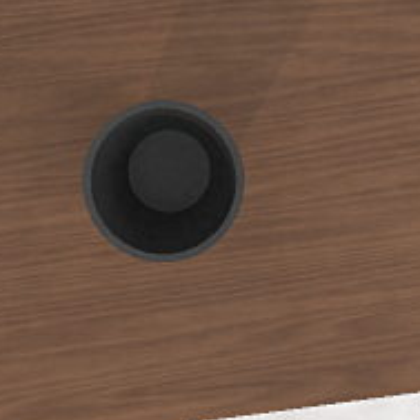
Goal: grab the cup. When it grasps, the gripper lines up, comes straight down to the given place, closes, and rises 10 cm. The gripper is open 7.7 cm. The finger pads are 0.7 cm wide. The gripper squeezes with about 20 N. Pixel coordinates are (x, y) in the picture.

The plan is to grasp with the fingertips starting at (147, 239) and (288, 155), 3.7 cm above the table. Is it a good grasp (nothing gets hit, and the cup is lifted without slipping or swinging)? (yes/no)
no
